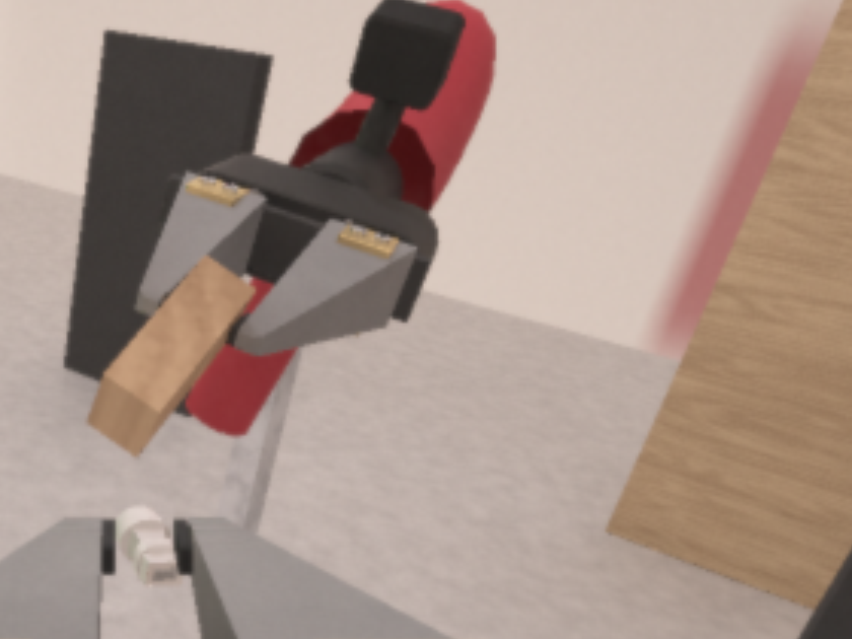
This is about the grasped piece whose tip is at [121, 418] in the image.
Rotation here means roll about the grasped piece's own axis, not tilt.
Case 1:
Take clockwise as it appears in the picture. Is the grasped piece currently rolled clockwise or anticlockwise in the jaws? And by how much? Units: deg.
14° clockwise
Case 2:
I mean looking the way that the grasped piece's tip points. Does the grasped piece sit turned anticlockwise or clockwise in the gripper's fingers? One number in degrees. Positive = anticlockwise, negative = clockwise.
14
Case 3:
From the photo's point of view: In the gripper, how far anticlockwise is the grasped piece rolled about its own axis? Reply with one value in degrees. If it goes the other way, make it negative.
-14
